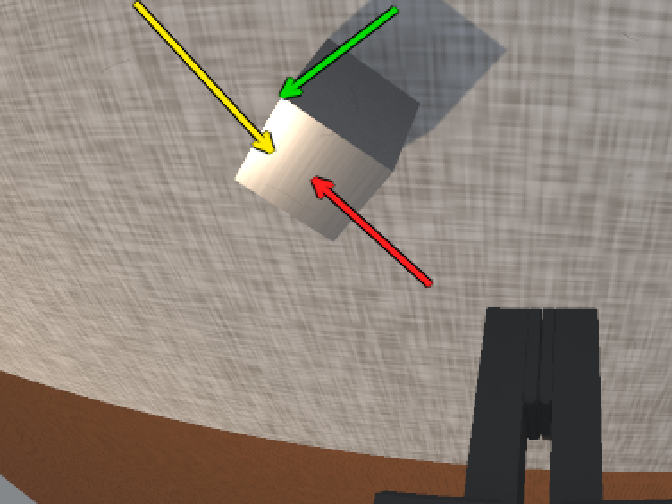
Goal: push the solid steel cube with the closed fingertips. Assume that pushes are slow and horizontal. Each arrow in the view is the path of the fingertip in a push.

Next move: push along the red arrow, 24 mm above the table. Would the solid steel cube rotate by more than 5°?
Yes.
